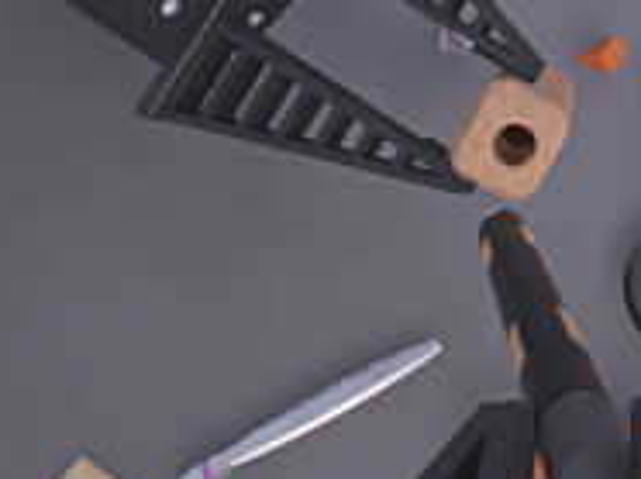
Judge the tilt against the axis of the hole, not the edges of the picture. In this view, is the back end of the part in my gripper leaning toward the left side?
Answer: No

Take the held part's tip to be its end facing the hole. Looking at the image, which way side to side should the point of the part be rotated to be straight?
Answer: Right

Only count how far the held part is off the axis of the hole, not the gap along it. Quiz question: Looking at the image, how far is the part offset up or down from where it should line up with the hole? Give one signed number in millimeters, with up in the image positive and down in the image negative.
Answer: -9.7 mm

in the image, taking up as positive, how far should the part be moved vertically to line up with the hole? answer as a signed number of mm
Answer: +9.7 mm

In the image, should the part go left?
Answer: No
